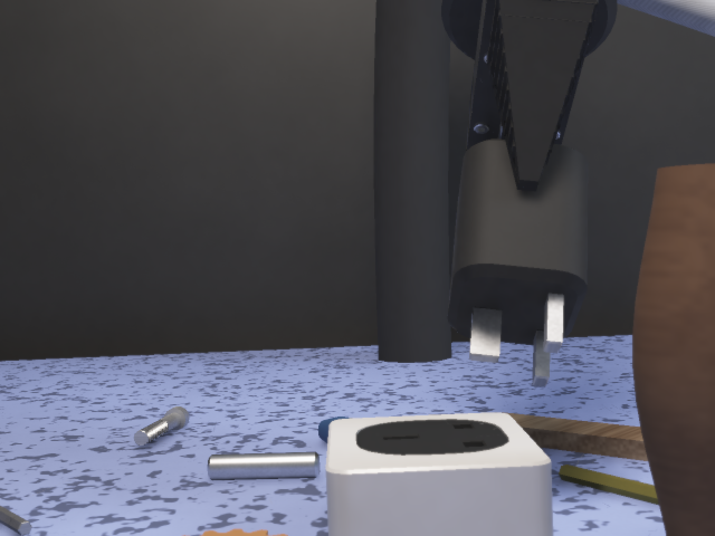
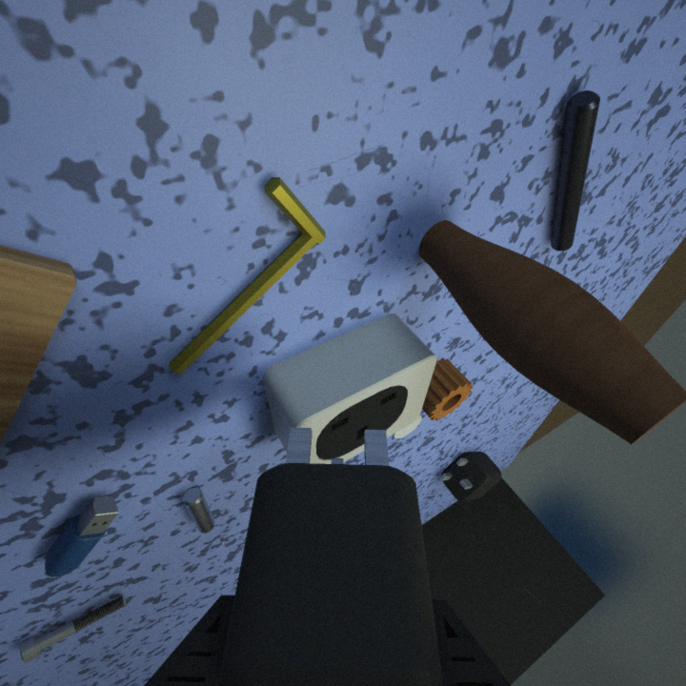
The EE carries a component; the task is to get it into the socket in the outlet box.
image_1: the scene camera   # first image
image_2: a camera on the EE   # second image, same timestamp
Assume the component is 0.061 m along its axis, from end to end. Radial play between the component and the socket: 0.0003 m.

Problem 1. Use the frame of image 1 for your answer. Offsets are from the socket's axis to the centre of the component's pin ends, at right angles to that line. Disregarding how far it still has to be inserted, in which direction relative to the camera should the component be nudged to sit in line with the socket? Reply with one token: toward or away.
toward

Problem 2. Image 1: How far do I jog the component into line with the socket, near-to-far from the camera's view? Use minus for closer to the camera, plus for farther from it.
-23.9 mm

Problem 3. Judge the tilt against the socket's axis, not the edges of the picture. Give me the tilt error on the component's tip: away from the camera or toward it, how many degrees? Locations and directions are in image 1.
Toward the camera, 33°

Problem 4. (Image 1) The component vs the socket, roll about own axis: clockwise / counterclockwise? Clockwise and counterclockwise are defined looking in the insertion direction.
clockwise
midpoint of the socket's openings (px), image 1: (430, 435)
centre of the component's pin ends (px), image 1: (511, 362)
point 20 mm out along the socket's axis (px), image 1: (427, 356)
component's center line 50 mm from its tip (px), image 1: (518, 210)
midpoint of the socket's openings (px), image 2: (363, 424)
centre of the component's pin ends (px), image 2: (337, 450)
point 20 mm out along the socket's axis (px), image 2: (392, 465)
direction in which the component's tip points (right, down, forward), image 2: [0.01, -0.65, 0.76]
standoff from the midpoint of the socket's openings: 14.8 mm
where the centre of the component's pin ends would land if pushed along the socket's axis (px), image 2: (314, 415)
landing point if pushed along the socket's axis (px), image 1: (513, 416)
